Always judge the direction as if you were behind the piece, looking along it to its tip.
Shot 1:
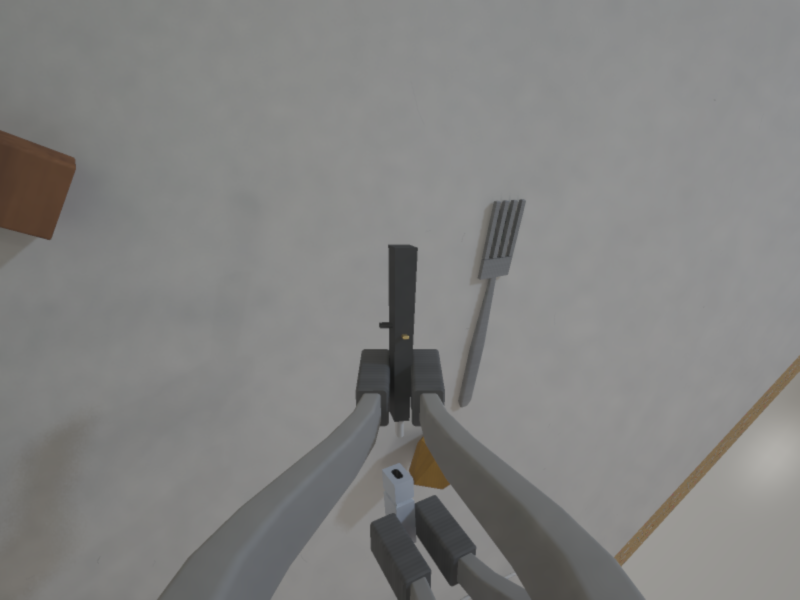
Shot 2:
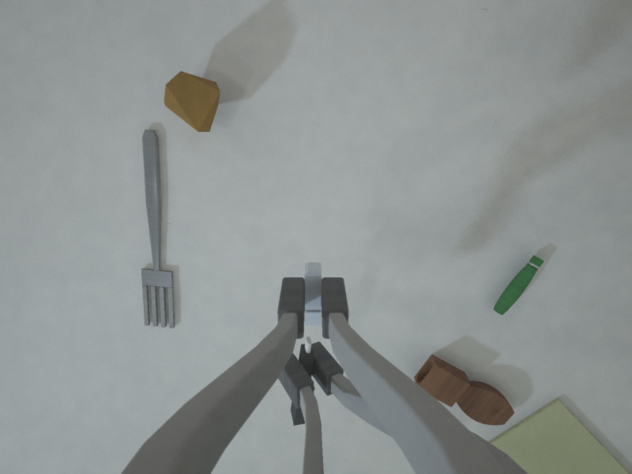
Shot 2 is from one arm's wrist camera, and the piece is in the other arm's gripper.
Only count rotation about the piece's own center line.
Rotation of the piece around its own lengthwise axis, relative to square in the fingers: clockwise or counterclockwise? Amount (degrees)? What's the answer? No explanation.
14° counterclockwise
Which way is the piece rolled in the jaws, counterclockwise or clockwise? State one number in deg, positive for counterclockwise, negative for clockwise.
+14
